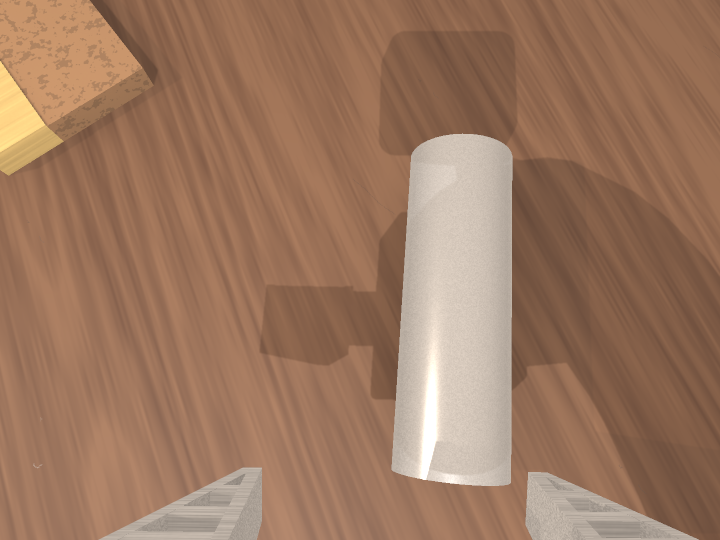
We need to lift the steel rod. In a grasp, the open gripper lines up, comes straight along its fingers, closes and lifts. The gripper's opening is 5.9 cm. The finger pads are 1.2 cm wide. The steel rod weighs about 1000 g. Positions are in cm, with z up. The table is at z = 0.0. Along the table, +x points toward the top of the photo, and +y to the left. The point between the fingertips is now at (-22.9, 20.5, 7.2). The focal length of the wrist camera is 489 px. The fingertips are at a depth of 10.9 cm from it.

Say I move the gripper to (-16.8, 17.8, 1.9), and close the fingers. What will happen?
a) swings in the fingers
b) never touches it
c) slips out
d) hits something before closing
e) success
e

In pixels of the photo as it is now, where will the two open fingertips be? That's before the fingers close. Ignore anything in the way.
(373, 282) and (536, 286)

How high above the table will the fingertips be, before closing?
1.9 cm
